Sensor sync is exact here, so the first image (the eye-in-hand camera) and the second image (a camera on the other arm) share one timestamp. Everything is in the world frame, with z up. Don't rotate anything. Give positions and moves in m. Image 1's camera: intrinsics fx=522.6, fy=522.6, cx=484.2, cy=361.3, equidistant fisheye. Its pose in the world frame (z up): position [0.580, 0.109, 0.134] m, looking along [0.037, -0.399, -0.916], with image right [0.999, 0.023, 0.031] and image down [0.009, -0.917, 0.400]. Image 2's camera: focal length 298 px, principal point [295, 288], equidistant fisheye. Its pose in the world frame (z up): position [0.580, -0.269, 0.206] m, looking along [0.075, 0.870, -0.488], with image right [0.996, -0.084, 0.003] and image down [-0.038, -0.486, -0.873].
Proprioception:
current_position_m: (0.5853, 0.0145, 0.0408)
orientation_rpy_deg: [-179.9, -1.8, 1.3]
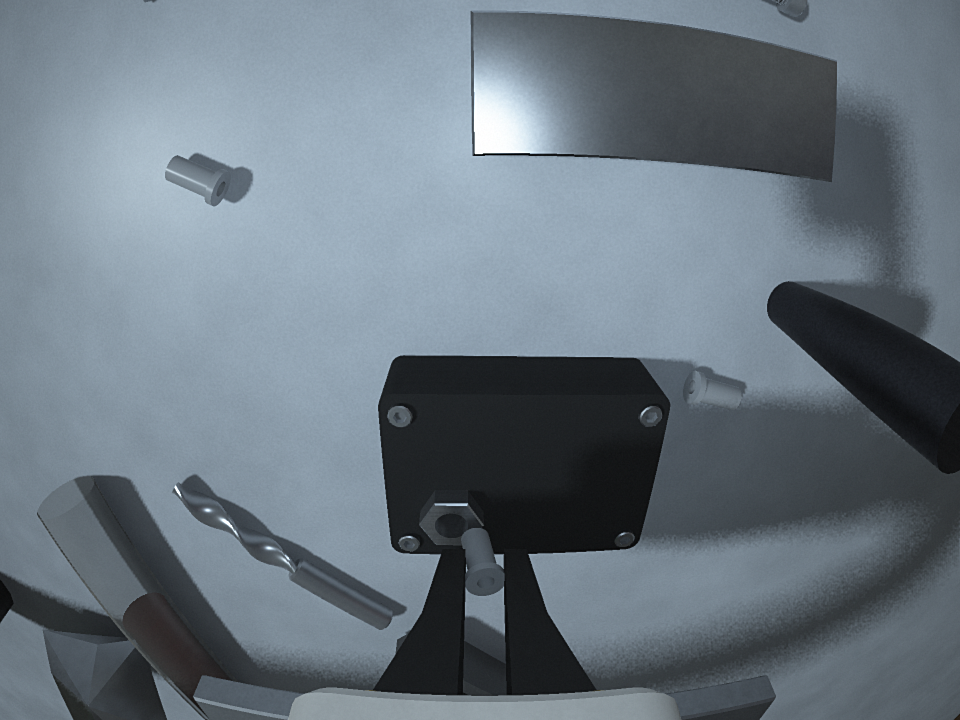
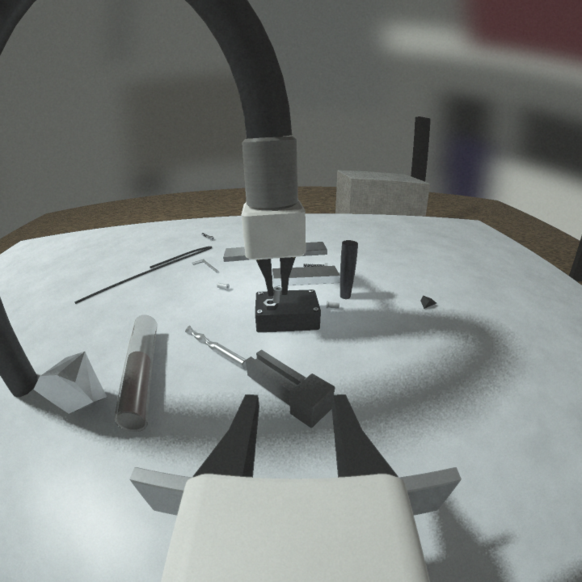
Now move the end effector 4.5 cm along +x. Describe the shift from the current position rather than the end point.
(0.0450, 0.0000, 0.0000)
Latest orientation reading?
[-179.9, -1.8, 1.3]
